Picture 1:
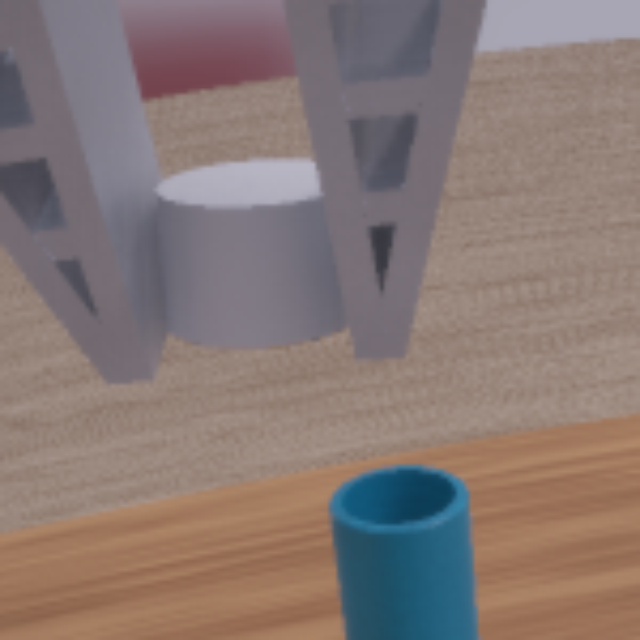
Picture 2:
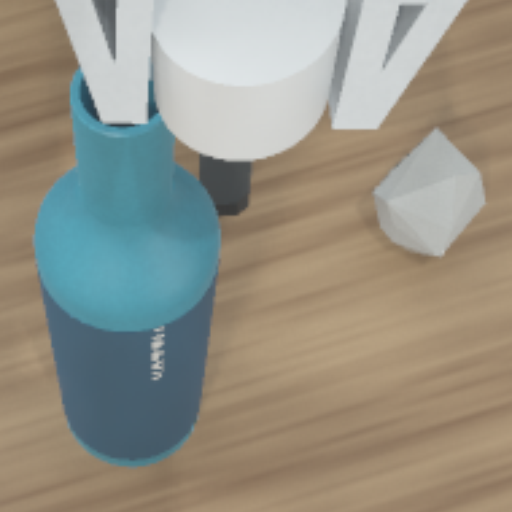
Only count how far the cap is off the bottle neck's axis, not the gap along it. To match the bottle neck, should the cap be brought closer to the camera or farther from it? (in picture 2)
Farther
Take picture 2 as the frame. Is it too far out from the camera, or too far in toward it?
Too far in toward the camera, 8 mm.
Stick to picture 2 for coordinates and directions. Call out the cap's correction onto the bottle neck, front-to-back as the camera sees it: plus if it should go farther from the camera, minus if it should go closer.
+8 mm
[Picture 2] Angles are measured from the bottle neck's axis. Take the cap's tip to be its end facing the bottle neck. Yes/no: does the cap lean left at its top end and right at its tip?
yes
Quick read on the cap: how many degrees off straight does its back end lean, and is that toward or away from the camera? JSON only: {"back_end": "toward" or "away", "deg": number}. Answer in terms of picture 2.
{"back_end": "toward", "deg": 4}
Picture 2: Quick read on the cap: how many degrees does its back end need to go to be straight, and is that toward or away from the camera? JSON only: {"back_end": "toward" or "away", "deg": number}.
{"back_end": "away", "deg": 4}
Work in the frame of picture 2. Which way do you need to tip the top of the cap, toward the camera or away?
away
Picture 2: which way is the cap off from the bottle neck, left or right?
right
